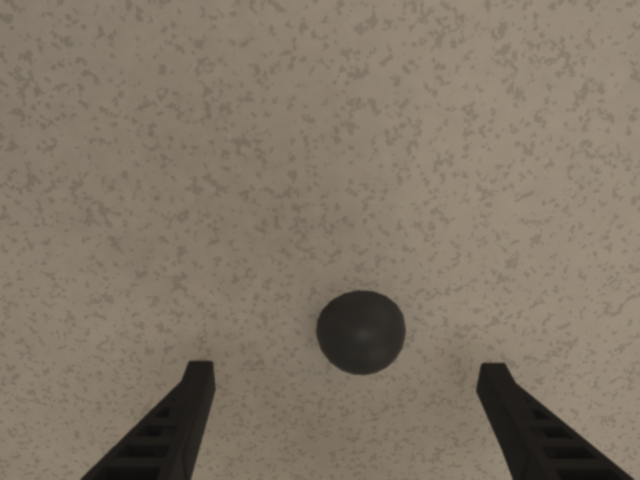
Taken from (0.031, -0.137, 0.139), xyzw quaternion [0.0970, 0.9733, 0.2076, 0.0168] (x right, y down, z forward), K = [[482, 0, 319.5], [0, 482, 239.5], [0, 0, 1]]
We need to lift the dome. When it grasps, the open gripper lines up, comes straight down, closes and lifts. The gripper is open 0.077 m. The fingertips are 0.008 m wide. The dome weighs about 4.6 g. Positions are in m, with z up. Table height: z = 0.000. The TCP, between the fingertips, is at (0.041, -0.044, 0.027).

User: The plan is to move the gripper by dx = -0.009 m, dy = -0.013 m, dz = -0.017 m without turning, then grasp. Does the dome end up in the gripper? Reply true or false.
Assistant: false

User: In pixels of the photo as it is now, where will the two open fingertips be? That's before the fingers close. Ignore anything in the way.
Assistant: (241, 300) and (487, 302)

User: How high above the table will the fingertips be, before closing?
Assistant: 0.009 m

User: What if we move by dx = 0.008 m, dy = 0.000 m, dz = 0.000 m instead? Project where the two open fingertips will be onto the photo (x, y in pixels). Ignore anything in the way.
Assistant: (188, 379) and (450, 381)
